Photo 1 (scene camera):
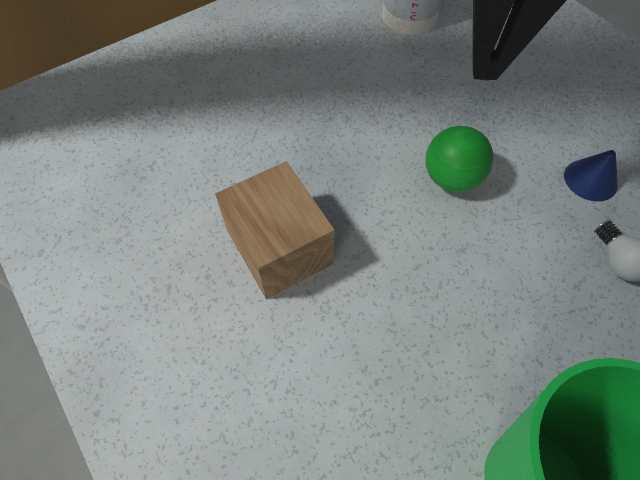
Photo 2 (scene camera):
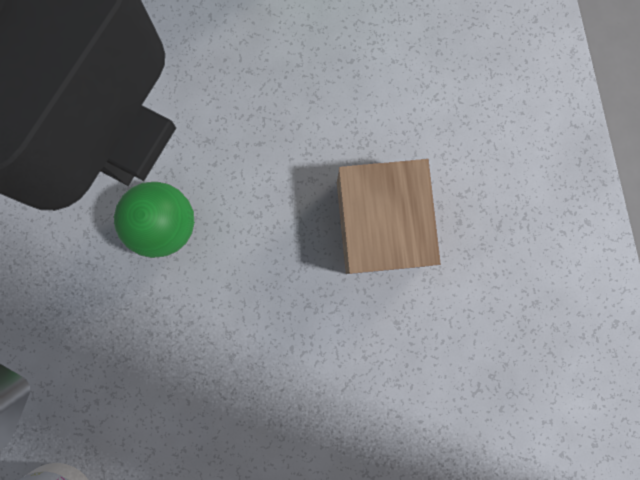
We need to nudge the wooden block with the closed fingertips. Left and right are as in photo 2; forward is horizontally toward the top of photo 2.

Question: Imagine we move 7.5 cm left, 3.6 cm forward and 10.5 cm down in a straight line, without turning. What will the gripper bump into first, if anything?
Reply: Nothing
